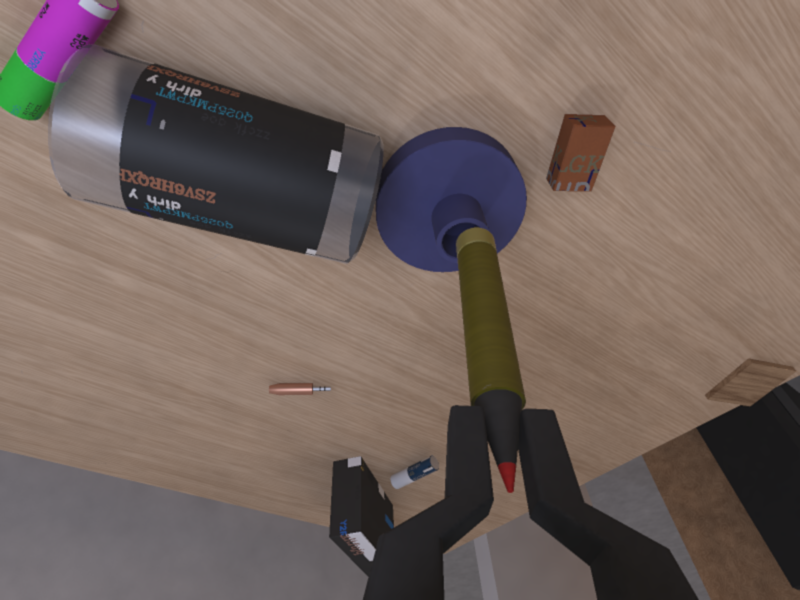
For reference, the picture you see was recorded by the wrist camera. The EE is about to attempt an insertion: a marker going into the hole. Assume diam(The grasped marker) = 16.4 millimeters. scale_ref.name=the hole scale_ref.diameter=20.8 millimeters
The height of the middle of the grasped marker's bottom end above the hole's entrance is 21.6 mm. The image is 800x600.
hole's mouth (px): [463, 241]
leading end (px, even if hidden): [475, 242]
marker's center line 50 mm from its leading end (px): [486, 324]
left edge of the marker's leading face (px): [458, 246]
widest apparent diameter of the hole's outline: 43 px
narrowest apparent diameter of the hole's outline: 34 px
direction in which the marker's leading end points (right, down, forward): [0.04, -0.68, 0.73]
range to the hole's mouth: 23.1 cm
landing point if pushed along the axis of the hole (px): [466, 215]
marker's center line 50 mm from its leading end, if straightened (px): [500, 324]
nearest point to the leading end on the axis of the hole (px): [471, 269]

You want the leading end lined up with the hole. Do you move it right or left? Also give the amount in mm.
left, 4.9 mm

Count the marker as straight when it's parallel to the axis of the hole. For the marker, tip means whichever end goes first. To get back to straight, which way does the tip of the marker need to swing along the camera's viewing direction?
Toward the camera

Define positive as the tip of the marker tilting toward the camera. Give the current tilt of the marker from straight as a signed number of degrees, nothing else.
-2

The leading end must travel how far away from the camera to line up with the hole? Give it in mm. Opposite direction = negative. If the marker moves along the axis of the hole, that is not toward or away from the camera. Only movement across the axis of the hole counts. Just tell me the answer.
13.8
